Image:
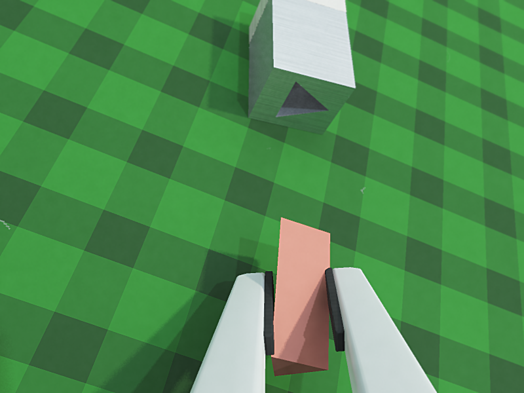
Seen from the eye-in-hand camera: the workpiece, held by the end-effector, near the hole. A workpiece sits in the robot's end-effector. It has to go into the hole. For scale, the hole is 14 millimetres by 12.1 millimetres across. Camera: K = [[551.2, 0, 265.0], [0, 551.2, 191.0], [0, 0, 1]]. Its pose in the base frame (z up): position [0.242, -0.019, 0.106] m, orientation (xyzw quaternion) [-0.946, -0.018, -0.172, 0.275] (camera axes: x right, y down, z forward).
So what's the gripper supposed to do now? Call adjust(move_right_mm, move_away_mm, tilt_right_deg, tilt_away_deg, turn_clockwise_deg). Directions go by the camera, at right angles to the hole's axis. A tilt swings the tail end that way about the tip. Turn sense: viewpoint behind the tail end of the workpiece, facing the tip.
adjust(1.8, 5.8, 5, 2, 23)
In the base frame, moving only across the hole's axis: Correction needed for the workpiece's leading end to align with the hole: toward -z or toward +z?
-z
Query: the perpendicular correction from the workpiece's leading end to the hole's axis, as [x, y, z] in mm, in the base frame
[4.0, -0.2, -4.5]
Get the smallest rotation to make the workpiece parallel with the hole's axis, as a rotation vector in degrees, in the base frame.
[0, 0, 5]
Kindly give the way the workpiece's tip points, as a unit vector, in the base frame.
[0.14, 0.99, 0.00]
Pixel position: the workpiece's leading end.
(298, 232)
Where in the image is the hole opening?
(300, 103)
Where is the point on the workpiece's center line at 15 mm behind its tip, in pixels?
(294, 300)
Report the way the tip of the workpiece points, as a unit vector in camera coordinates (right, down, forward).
[0.08, -0.82, 0.56]
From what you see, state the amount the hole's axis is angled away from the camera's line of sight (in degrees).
48 degrees
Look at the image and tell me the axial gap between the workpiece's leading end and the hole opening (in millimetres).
40 mm
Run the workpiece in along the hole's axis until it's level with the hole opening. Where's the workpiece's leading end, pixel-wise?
(292, 87)
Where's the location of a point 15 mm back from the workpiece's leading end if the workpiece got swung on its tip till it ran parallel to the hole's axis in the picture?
(301, 301)
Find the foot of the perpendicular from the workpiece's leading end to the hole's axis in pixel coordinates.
(307, 244)
